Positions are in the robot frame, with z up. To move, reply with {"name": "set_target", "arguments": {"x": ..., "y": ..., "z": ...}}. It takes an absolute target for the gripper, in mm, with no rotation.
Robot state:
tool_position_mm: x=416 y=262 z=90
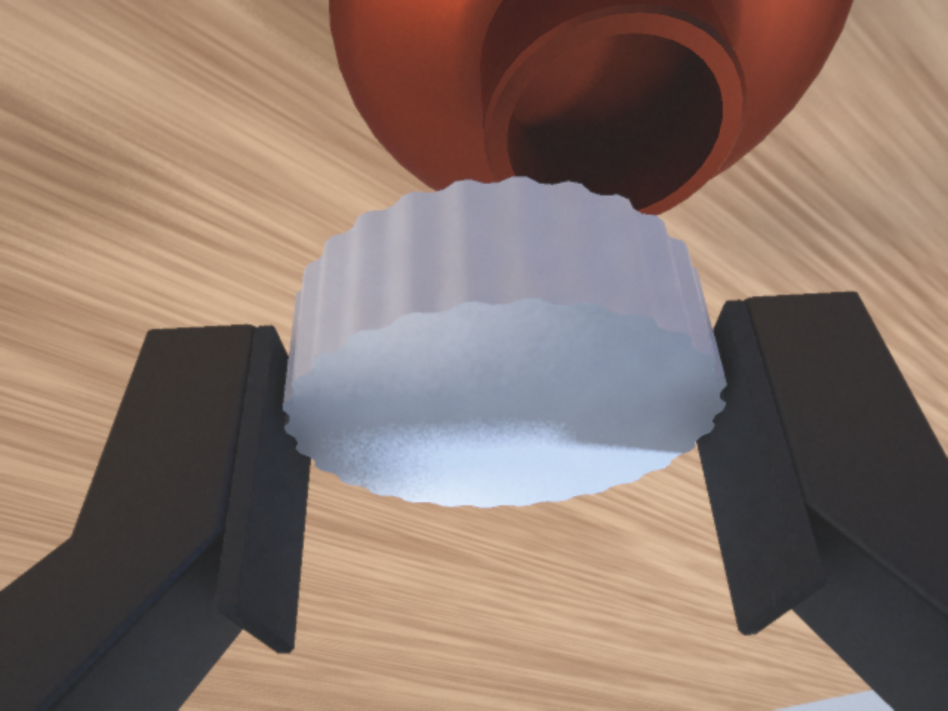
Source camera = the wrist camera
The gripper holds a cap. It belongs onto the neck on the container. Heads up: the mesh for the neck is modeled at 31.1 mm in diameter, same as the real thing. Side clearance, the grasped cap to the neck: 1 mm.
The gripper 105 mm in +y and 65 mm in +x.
{"name": "set_target", "arguments": {"x": 481, "y": 367, "z": 90}}
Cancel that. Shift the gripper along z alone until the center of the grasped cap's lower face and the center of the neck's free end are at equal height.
{"name": "set_target", "arguments": {"x": 416, "y": 262, "z": 60}}
